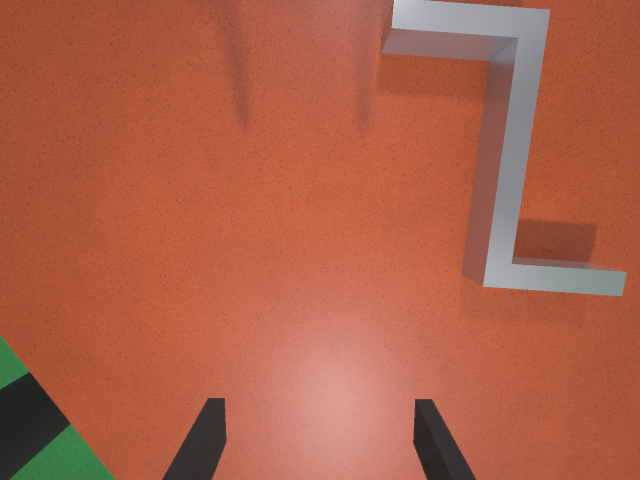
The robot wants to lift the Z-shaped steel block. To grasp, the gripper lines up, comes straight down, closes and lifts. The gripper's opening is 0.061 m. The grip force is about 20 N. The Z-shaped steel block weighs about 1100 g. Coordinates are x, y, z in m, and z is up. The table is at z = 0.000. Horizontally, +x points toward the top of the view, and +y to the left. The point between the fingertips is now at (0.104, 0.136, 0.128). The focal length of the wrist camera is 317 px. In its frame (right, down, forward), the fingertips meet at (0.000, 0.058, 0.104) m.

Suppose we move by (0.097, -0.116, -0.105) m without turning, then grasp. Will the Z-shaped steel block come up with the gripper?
Yes

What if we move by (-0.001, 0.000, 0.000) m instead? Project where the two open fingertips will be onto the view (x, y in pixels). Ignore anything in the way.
(227, 419) and (412, 420)

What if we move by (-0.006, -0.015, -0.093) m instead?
(295, 322) and (393, 323)

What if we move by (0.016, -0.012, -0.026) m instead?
(273, 336) and (425, 336)

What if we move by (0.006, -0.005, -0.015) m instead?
(250, 374) and (414, 375)
